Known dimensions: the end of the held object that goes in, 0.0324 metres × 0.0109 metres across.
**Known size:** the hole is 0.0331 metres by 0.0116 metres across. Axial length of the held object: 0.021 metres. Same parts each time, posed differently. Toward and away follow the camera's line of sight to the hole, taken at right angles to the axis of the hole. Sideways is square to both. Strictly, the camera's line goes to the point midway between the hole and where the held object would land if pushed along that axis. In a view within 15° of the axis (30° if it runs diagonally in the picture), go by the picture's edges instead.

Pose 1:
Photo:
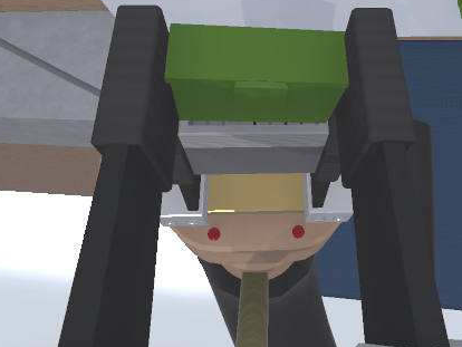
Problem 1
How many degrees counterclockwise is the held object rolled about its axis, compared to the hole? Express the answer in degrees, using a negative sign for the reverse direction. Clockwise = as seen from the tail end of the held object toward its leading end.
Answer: 0.1

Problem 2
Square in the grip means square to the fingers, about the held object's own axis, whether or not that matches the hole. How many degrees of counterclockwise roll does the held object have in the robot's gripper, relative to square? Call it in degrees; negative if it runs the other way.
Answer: -0.1

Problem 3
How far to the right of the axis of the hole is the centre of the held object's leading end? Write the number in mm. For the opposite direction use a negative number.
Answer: 0.0

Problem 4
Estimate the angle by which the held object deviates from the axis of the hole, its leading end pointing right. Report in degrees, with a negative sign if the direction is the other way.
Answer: -3.8

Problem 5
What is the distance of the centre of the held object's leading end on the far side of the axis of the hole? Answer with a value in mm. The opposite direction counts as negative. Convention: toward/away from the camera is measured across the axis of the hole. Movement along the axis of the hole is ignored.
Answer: -5.1

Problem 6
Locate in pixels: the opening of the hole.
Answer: [254, 104]

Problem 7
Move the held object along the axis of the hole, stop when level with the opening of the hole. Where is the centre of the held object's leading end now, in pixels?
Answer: [254, 122]

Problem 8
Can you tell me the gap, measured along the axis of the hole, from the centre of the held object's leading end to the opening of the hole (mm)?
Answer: 12.7 mm

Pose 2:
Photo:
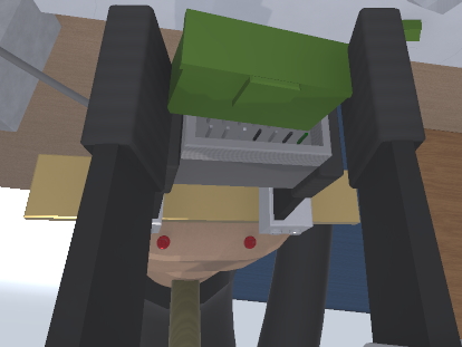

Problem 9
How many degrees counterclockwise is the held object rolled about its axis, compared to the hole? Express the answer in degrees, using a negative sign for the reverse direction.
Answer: -0.7

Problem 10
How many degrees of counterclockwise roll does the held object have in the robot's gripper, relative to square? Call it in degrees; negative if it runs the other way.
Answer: -0.1

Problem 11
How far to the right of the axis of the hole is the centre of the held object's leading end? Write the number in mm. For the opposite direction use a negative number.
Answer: -6.7

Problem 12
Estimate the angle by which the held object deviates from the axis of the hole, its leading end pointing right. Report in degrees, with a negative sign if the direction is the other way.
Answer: -4.4

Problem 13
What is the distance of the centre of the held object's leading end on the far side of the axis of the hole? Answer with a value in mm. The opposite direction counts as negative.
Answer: -5.1

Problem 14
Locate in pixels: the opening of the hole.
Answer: [261, 120]

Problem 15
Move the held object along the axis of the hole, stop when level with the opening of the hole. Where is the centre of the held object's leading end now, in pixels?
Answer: [229, 122]

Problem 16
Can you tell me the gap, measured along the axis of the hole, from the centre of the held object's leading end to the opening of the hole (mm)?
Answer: 13.0 mm

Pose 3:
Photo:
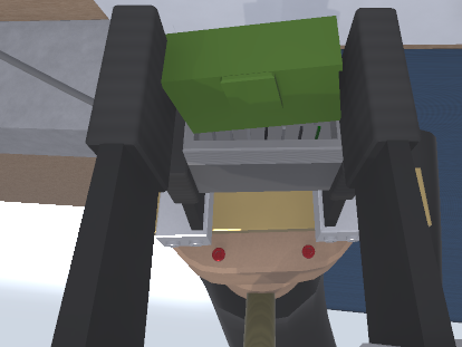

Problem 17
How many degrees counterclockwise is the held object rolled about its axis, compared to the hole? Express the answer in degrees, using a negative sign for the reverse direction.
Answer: 0.0

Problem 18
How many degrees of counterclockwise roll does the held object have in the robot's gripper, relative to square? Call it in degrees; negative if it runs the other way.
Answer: -0.3

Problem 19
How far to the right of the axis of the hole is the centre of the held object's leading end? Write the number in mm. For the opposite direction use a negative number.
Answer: -0.1

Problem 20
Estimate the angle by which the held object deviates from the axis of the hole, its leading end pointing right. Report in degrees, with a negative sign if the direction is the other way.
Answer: 10.5

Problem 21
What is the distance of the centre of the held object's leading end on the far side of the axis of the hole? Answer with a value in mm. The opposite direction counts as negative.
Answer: -0.2

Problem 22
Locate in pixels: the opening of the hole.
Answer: [266, 117]

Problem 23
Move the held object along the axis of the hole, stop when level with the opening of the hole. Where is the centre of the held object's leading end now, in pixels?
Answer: [266, 117]

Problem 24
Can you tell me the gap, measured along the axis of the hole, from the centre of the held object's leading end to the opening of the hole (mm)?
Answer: 6.0 mm

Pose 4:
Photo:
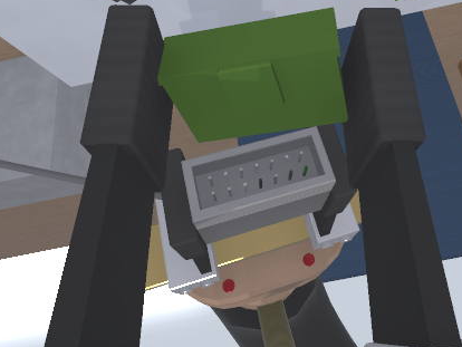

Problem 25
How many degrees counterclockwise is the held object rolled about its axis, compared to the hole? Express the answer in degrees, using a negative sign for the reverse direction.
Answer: -14.9

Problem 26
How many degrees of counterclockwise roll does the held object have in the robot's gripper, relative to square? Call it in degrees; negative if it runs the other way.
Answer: -1.9

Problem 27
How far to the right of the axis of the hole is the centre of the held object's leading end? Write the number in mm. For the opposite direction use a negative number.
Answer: 2.8

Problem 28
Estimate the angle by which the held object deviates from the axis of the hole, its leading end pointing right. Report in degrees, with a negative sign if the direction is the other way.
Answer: 15.5

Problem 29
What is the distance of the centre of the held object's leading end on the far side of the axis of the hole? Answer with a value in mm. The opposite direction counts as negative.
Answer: 5.0

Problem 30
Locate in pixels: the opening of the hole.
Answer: [258, 170]

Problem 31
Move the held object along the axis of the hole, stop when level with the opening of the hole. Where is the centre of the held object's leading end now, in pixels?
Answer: [269, 152]

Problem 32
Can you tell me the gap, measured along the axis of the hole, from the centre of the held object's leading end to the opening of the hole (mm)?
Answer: 24.6 mm

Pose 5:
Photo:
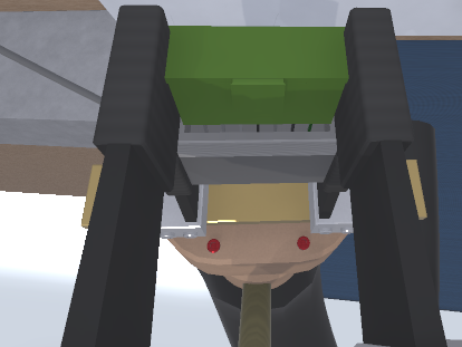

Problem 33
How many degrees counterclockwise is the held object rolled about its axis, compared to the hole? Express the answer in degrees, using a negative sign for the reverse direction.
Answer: 0.0

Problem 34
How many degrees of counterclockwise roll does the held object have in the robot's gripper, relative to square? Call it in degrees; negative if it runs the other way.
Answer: 0.0

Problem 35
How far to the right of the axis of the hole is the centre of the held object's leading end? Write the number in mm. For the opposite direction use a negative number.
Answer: 0.0

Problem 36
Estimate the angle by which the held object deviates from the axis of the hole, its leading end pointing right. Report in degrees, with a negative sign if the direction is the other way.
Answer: 0.0

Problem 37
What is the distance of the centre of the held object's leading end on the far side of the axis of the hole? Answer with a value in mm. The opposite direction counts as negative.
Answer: 0.0

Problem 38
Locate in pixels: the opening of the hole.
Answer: [258, 109]

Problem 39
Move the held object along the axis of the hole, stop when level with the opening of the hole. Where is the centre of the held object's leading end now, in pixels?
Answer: [258, 109]

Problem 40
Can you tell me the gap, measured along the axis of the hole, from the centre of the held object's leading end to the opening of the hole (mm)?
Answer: 3.3 mm

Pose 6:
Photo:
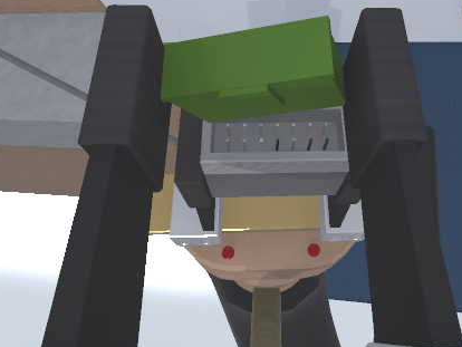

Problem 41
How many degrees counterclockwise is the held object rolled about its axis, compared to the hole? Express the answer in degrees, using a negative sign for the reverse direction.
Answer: 0.0

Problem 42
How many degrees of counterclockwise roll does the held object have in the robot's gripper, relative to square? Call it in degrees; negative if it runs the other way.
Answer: 1.7

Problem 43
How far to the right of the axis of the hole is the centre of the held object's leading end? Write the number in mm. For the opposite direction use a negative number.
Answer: -1.4

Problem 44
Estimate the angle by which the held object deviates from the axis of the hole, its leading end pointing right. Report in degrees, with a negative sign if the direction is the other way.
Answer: 18.4

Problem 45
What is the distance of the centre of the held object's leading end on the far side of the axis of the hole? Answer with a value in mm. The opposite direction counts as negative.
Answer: 3.7

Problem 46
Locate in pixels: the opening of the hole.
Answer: [277, 129]

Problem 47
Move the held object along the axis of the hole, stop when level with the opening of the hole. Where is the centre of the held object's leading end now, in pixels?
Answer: [273, 116]

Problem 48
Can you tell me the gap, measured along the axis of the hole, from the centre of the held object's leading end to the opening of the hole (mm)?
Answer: 13.1 mm

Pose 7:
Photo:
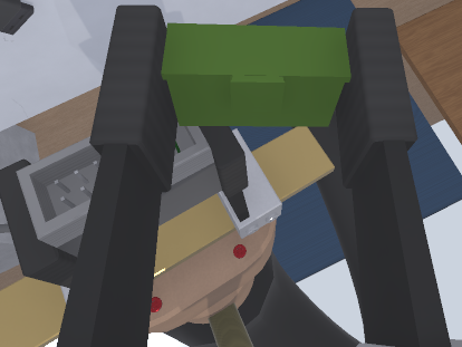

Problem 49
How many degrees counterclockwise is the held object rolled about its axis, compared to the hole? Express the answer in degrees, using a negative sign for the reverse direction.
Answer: -29.7

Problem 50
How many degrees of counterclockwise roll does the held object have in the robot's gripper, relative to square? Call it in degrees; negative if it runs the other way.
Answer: 0.0

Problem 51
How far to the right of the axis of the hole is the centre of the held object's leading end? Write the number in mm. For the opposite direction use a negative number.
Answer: 32.0

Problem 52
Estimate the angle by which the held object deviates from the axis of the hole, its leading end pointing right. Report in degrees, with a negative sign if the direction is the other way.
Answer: -2.8

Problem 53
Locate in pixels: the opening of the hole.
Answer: [115, 158]

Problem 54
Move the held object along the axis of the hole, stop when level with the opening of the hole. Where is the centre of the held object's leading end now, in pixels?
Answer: [255, 114]

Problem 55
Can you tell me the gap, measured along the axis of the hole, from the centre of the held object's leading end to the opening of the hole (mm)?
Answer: 4.7 mm
